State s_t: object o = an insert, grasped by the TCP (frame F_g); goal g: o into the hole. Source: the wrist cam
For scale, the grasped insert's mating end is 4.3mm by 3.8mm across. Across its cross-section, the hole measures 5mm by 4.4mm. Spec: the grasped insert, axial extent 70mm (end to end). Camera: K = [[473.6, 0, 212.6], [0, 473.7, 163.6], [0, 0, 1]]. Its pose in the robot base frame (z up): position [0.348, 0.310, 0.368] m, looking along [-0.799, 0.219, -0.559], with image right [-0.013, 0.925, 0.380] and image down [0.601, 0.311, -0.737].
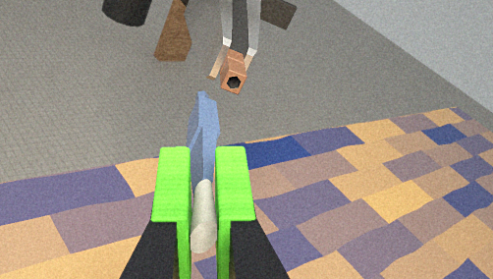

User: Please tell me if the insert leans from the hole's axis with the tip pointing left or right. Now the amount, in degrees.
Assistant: 1° left
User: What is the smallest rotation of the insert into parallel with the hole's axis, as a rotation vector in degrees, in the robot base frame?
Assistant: [0, 0, -1]
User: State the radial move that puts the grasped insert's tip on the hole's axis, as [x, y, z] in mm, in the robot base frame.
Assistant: [-0.3, 10.4, 4.0]
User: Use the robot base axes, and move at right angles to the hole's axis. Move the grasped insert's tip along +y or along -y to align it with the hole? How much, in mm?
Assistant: 10.4 mm +y
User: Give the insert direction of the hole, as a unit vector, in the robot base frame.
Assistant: [-1.00, 0.00, -0.07]
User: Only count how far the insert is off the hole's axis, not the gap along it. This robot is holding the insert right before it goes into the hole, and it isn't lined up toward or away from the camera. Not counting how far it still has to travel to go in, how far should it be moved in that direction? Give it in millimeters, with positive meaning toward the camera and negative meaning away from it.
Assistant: -0.9 mm
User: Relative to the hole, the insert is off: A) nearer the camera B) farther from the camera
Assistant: A
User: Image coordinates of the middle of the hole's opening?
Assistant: (233, 82)
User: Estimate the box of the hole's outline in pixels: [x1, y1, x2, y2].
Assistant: [227, 76, 240, 88]
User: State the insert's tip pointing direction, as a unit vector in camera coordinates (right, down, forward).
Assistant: [-0.02, -0.55, 0.84]
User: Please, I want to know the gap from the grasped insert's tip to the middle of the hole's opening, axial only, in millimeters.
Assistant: 11.5
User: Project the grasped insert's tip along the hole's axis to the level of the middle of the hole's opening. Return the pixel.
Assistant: (202, 82)
